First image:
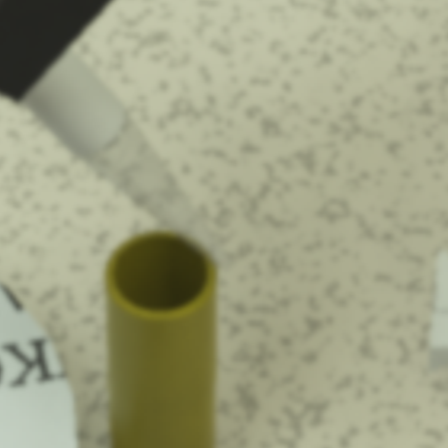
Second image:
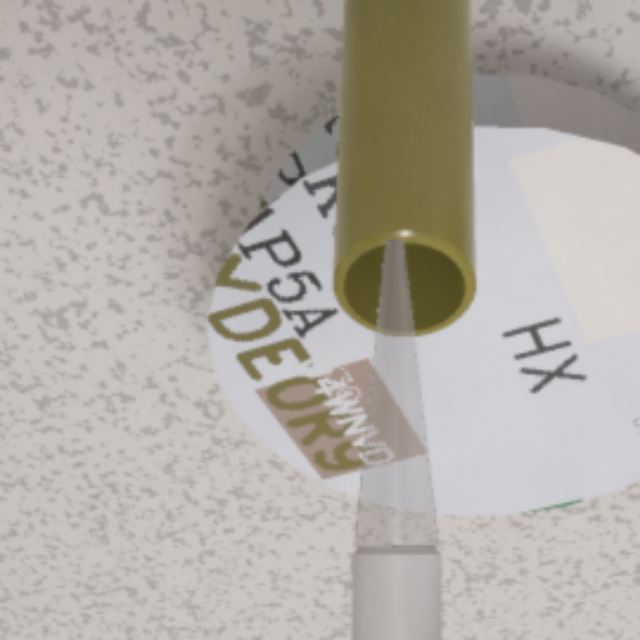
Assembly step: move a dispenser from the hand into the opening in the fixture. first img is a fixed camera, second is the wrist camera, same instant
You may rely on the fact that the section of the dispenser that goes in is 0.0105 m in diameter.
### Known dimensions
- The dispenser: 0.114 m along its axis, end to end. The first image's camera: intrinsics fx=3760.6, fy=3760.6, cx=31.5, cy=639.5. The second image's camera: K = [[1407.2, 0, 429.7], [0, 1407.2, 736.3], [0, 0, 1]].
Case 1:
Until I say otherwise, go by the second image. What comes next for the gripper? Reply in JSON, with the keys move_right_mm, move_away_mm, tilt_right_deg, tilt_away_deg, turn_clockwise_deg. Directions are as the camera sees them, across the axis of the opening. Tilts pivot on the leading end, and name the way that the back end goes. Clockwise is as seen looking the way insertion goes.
{"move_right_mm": 1.3, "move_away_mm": 10.7, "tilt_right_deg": -1, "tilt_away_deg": -34, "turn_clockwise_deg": 0}
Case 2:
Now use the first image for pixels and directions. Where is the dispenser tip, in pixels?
(228, 266)
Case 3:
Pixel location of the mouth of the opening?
(160, 273)
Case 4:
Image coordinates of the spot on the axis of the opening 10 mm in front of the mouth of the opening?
(160, 234)
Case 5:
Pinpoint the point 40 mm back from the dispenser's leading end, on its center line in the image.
(83, 114)
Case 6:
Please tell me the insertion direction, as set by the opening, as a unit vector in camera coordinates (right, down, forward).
[0.04, 0.53, 0.85]
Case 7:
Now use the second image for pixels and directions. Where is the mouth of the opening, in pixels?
(404, 288)
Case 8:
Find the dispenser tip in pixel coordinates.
(394, 240)
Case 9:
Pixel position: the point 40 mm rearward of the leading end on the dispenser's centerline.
(397, 581)
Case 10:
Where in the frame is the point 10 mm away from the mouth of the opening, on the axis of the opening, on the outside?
(404, 349)
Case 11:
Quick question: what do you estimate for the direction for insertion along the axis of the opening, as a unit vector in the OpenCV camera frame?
[0.00, -0.89, 0.45]
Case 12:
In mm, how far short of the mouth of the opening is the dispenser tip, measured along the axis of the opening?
3 mm
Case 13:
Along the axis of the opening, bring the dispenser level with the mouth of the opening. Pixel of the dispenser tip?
(394, 222)
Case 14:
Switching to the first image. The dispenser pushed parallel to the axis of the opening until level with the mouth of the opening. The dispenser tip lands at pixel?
(228, 277)
